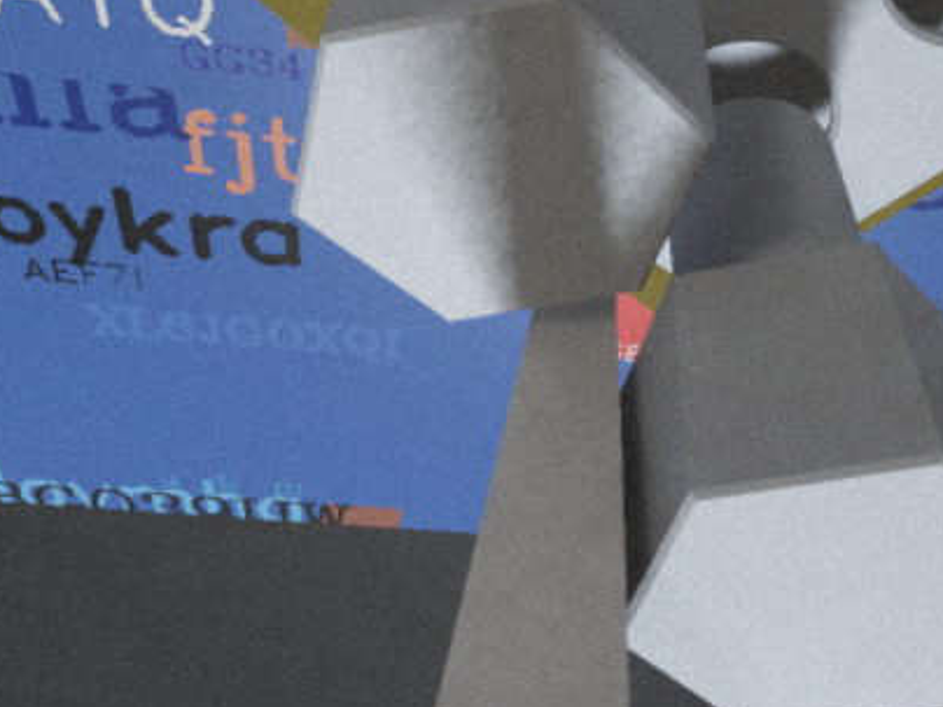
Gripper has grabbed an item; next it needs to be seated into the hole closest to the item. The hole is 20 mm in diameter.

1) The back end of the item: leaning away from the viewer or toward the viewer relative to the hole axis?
Toward
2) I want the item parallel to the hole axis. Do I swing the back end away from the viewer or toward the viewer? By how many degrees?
Away, 7°
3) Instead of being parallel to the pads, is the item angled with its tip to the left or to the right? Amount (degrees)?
0°
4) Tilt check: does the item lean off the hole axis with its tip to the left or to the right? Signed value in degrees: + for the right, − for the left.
-1
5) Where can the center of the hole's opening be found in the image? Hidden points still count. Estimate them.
[742, 123]
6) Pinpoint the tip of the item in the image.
[749, 173]
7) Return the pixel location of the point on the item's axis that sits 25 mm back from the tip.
[779, 323]
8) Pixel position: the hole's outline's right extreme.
[834, 108]
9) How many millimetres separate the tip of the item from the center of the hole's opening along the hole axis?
7.6 mm
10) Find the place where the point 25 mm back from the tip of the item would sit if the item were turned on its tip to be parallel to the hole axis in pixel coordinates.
[775, 349]
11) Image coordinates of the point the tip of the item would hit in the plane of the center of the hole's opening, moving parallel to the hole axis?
[742, 130]
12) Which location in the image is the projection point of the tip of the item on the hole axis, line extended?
[749, 167]
